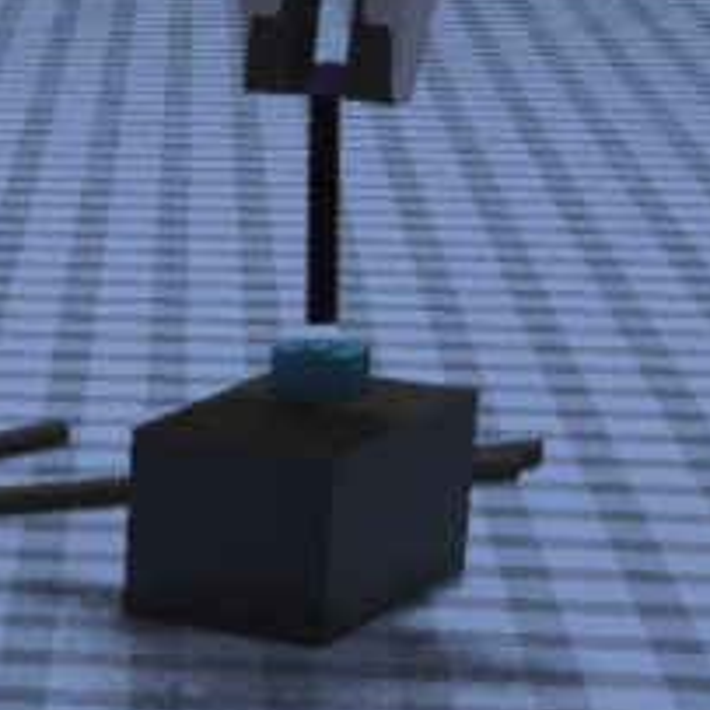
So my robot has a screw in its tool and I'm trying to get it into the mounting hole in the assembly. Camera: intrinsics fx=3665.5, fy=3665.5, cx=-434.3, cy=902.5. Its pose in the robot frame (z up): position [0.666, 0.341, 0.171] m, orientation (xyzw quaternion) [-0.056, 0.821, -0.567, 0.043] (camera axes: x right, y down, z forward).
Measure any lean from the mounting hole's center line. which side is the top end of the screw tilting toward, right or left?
left

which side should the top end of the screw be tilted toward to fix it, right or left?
right

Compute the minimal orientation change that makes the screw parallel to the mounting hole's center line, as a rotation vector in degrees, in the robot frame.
[-1, -3, 0]

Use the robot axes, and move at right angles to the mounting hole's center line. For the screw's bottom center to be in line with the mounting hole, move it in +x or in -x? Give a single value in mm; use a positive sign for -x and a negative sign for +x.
+0.3

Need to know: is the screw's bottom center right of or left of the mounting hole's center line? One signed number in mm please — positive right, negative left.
-0.3

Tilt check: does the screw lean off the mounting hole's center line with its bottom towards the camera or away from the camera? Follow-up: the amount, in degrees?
1° towards

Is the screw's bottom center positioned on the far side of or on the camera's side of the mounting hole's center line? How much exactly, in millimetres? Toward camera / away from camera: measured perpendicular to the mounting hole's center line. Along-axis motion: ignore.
Can't tell exactly from this view: somewhere between 10.0 mm to the camera's side and 3.0 mm to the far side. I'd look again from closer, or from another side.

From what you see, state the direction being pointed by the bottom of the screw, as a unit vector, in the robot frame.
[-0.05, 0.02, -1.00]

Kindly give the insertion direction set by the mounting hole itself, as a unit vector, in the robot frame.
[0.00, 0.00, -1.00]
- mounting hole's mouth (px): (321, 347)
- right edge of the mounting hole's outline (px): (340, 347)
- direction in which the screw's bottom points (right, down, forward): [0.05, 0.94, 0.32]
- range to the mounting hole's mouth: 63.8 cm
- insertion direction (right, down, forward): [0.01, 0.94, 0.35]
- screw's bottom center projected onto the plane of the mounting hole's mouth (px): (320, 347)
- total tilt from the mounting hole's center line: 3°
